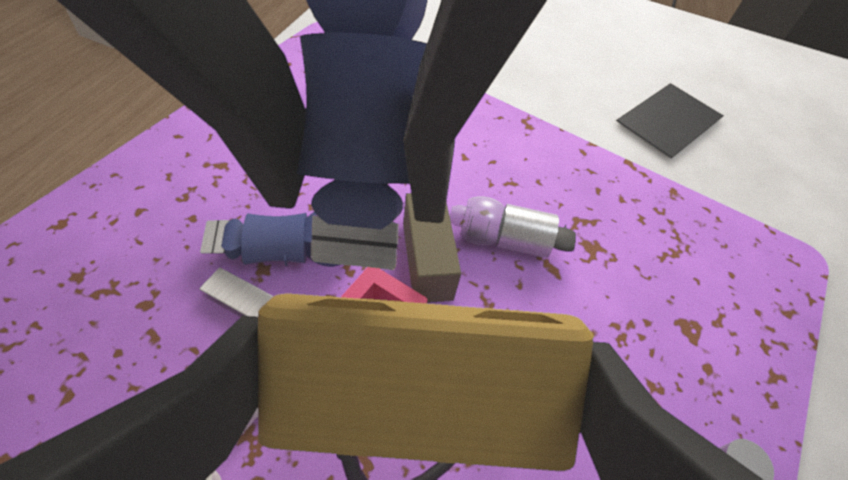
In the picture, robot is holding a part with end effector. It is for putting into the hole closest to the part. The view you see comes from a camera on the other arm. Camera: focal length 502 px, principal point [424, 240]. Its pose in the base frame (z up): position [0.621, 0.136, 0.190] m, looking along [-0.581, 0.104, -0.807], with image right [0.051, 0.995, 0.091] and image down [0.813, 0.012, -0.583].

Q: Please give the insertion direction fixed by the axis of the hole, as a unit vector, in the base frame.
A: [0.67, -0.03, -0.74]
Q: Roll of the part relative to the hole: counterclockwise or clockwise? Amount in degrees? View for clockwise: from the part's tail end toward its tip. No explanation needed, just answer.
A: 6° clockwise
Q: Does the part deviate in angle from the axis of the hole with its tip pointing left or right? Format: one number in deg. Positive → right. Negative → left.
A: 0
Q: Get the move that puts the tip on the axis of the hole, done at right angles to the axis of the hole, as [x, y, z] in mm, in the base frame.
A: [0.0, -0.3, 0.0]
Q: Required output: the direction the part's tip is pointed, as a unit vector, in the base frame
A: [0.67, -0.04, -0.74]
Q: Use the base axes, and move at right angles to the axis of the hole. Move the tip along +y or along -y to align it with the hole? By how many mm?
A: 0.3 mm -y
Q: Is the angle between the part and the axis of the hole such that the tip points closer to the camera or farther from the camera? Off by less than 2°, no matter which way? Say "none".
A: none
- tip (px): [355, 263]
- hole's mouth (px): [352, 304]
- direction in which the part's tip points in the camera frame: [-0.07, 0.98, 0.20]
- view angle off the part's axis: 75°
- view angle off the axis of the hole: 71°
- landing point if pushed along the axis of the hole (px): [354, 304]
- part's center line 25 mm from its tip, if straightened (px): [359, 162]
